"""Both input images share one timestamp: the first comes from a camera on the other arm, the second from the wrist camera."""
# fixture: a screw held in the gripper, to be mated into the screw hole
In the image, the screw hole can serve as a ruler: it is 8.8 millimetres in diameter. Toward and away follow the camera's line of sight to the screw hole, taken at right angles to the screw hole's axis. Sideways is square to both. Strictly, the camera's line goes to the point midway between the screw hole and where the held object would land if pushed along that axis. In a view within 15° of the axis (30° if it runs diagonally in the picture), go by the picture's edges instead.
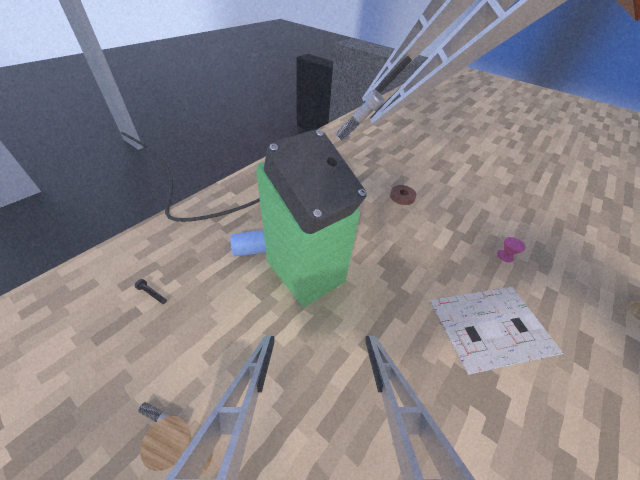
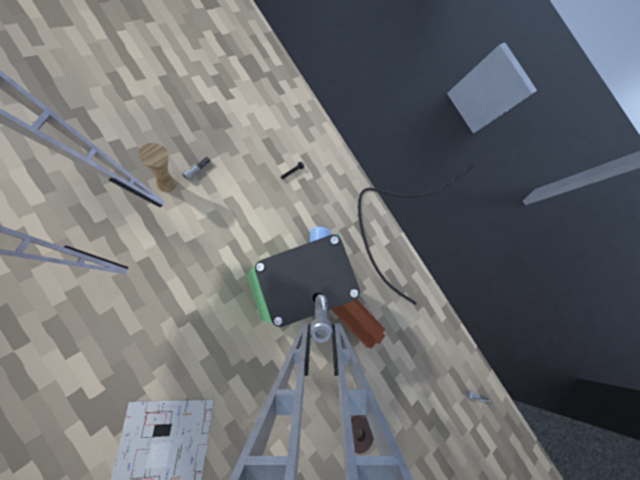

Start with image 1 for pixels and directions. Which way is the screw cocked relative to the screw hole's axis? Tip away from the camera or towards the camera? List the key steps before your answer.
If it were straight, the screw would be seen about 48° from end-on
It's seen about 63° from end-on
Its rear end leans 63 - 48 = 15° away from the camera, so its tip points towards the camera
So: towards

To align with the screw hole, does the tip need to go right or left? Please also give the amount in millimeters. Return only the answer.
right, 3.3 mm

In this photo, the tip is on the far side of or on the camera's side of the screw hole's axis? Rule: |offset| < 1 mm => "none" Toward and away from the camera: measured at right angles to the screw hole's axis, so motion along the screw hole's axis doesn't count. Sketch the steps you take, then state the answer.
Tip at [340, 136], screw hole at [331, 161]
Gap along the axis ≈ 25.4 mm
Pushed straight in, it lands at [329, 158]
Its miss has a component of 1.6 px away from the camera
Scale that way ≈ 0.94 px/mm
Offset = 1.6 / 0.94 = 1.7 mm
So: far side

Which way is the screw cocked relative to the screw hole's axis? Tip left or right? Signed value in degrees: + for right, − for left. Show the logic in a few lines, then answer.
Tip at [340, 136]
30 mm back along its center line: [369, 106]
If it were straight, that would be at [356, 103]
The difference has a component of 13.1 px right
At about 1.54 px/mm, that's 13.1 / 1.54 = 8.5 mm
Its rear end leans asin(8.5 / 30) = 16° that way, so its tip points left
So: -16
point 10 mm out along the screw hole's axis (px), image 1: [336, 153]
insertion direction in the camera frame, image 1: [-0.29, 0.39, 0.87]
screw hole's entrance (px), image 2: [317, 298]
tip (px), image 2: [321, 299]
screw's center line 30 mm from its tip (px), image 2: [321, 325]
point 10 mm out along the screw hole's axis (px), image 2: [317, 299]
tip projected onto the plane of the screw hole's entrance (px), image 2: [322, 295]
